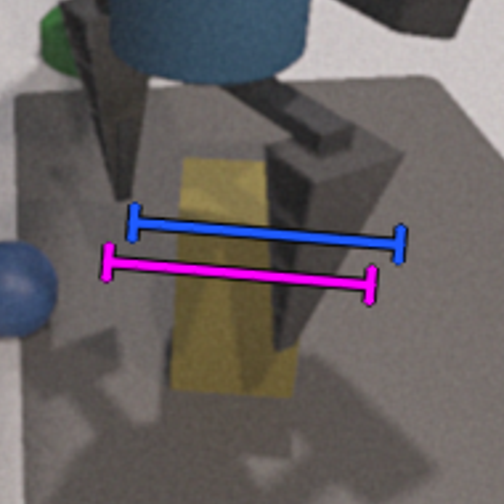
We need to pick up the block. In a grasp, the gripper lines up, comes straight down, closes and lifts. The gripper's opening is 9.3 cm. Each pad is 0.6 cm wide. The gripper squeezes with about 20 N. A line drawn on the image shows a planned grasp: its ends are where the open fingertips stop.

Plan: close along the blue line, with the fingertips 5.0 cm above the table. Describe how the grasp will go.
It's held firmly, and lifts cleanly.
